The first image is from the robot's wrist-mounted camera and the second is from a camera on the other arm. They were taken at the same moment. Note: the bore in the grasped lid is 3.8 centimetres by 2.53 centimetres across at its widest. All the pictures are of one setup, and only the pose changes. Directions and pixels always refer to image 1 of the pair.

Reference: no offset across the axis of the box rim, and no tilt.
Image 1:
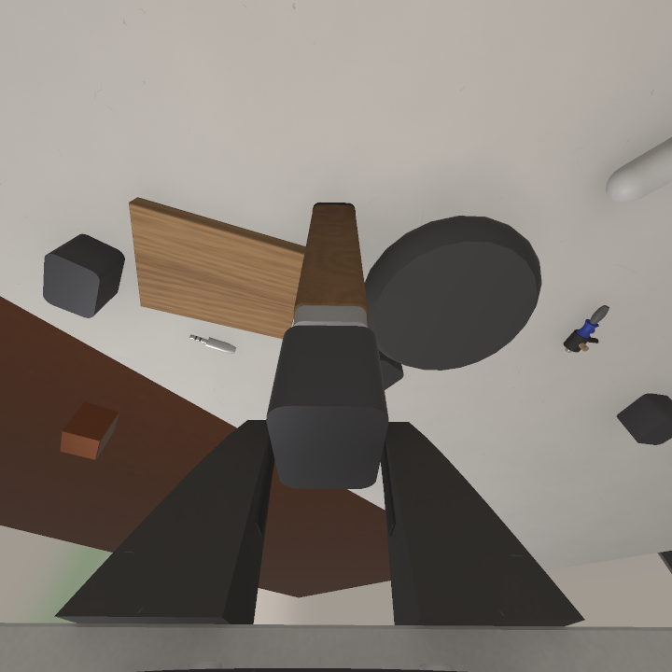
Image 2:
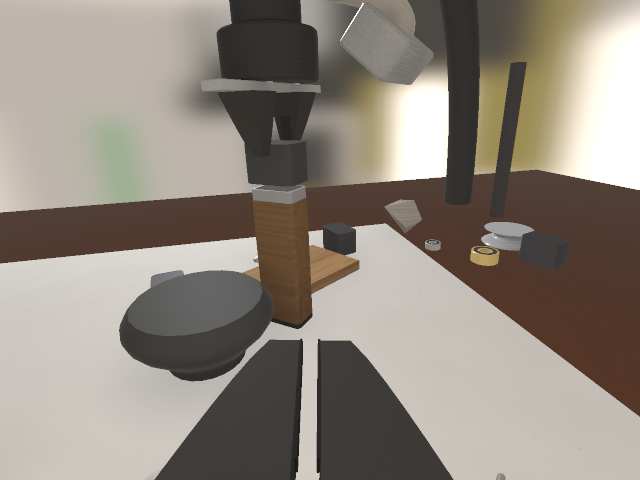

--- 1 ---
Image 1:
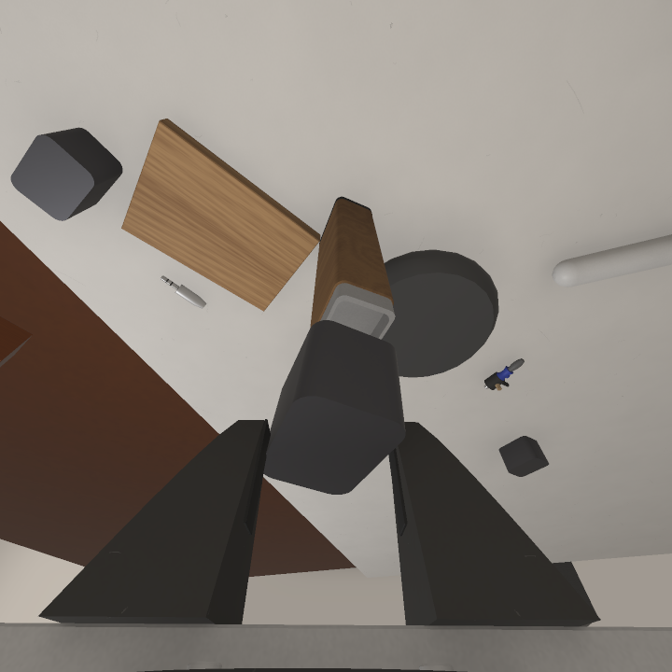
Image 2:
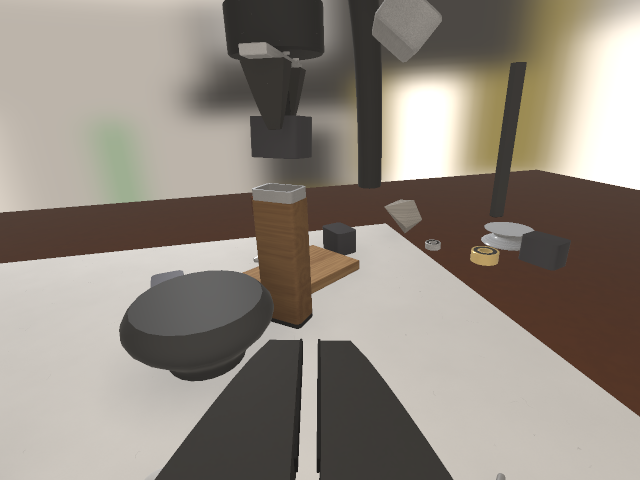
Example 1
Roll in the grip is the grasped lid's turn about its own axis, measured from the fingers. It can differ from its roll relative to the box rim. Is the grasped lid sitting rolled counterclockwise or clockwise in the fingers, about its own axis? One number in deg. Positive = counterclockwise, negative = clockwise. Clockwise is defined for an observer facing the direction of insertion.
-22
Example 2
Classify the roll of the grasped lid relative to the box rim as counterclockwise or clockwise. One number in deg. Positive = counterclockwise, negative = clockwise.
-1
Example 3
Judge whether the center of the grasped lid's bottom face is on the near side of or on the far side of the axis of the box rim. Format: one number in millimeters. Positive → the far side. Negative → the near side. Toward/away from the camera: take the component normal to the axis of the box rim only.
-3.0
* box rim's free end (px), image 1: [349, 338]
